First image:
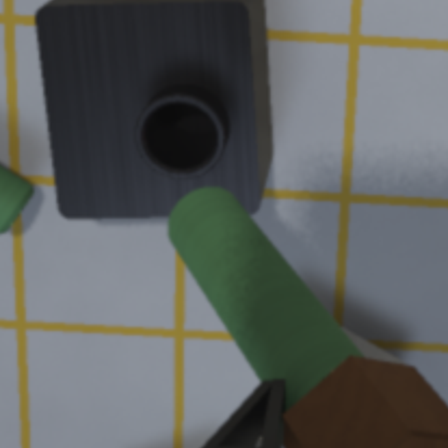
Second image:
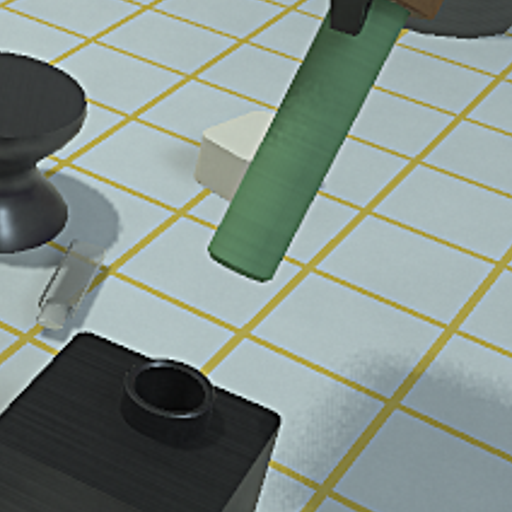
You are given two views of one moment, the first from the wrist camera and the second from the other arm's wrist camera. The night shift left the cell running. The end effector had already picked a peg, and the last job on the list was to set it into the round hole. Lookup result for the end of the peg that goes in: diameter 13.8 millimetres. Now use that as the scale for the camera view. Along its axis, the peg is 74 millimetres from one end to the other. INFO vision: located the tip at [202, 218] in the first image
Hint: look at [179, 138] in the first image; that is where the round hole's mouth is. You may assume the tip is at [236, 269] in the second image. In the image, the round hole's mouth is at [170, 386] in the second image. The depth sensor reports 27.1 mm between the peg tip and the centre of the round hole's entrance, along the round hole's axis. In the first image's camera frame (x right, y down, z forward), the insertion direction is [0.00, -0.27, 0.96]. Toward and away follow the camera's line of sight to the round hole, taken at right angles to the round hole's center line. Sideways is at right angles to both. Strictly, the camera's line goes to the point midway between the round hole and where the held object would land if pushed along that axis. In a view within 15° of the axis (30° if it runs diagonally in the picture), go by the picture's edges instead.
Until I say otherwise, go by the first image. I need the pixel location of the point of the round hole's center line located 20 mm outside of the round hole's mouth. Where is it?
[159, 177]
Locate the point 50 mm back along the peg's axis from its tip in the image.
[323, 385]
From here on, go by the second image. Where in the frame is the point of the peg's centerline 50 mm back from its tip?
[356, 36]
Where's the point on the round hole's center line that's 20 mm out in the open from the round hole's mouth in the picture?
[188, 308]
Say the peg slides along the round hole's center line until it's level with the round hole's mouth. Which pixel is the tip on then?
[210, 374]
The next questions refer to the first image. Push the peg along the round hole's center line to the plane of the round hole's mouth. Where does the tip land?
[223, 160]
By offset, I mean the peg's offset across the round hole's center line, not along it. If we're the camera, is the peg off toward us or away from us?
away from us
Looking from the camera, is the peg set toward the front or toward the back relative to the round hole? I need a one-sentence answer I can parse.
It is set toward the back.
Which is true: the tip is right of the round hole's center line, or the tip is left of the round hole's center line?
right
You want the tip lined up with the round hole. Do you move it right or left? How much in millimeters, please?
left, 10.1 mm
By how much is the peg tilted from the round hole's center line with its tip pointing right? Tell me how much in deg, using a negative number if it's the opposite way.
-28
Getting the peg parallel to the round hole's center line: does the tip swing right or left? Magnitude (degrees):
right, 28°
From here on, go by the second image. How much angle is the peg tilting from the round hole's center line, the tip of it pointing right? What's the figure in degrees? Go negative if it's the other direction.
-13
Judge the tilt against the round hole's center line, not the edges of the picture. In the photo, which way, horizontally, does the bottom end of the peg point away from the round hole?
Left
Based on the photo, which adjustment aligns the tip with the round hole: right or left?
left
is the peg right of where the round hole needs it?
yes
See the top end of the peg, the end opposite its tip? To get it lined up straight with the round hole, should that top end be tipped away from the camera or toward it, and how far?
Toward the camera, 27 degrees.
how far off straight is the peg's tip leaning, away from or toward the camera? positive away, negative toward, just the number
-27°
